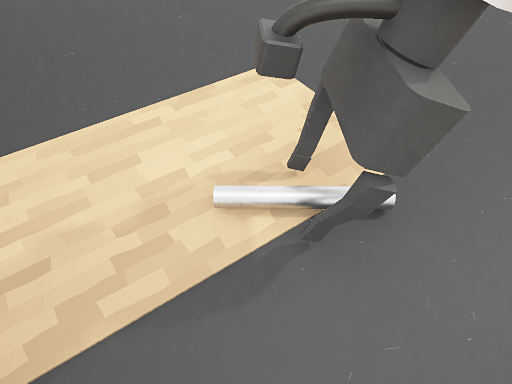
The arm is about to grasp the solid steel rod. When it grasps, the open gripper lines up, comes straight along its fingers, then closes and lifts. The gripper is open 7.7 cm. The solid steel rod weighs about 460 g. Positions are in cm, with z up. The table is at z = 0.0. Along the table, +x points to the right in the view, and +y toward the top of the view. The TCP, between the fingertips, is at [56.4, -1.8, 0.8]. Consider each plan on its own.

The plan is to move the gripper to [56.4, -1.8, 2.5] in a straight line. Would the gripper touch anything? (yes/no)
no

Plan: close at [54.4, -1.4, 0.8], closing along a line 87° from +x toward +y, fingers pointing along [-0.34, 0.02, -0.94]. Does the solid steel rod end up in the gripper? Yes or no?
Yes

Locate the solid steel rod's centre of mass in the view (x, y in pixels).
[302, 197]

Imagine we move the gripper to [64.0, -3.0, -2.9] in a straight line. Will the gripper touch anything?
Yes.

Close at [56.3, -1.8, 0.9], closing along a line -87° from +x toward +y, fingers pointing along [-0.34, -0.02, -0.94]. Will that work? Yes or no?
Yes

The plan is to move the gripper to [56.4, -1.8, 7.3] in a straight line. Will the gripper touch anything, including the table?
No
